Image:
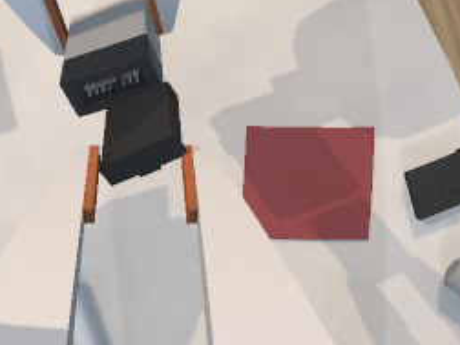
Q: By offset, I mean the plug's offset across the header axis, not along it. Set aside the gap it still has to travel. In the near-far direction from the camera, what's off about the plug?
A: It's too far from the camera.
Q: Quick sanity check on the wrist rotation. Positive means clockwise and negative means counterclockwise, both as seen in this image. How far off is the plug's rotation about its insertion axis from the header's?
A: -9°
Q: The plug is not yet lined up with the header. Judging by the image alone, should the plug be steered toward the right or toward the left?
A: Toward the left
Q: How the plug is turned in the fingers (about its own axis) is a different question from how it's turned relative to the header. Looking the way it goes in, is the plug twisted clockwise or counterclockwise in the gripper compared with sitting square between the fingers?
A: It's twisted counterclockwise in the gripper.
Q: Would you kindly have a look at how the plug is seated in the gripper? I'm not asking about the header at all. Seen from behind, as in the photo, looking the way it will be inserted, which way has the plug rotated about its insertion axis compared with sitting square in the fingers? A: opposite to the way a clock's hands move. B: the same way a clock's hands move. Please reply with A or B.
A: A
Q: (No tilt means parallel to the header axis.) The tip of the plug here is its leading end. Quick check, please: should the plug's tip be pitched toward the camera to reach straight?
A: Yes
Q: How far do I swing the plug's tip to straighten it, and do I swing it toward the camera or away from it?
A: 5°, toward the camera
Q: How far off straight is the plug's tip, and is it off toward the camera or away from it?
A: 5°, away from the camera
